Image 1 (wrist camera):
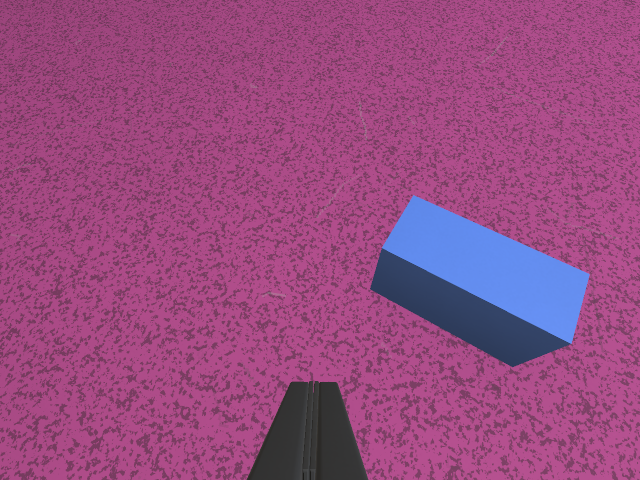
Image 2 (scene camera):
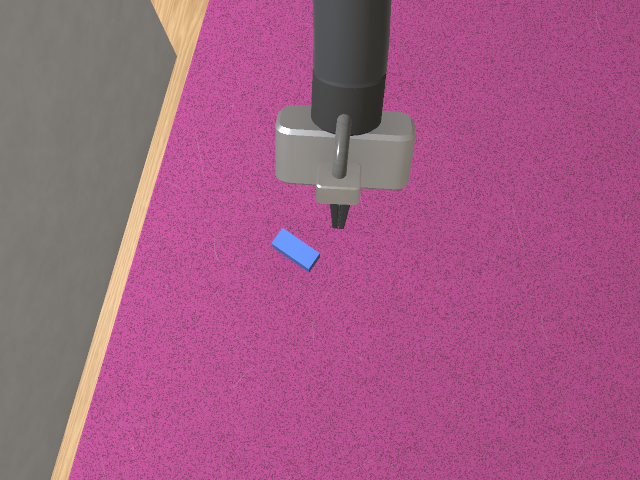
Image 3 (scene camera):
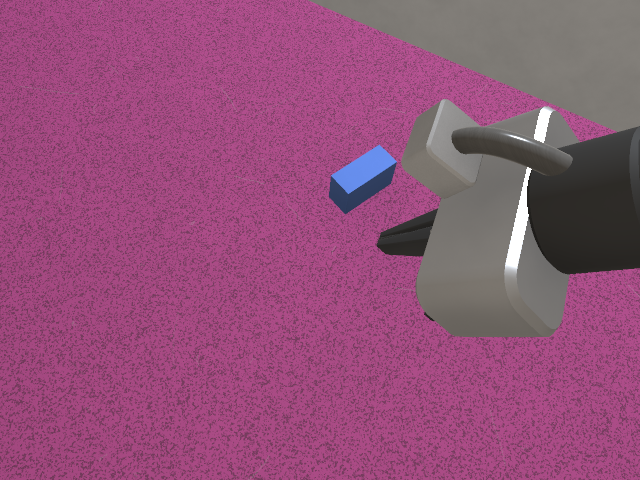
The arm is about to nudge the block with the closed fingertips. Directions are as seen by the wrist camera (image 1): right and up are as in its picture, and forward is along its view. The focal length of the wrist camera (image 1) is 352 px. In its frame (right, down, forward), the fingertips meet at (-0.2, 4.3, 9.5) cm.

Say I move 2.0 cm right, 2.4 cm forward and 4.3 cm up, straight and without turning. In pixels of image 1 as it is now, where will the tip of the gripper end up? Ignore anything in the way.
(373, 240)

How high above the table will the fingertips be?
0.8 cm

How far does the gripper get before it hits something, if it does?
About 3.4 cm
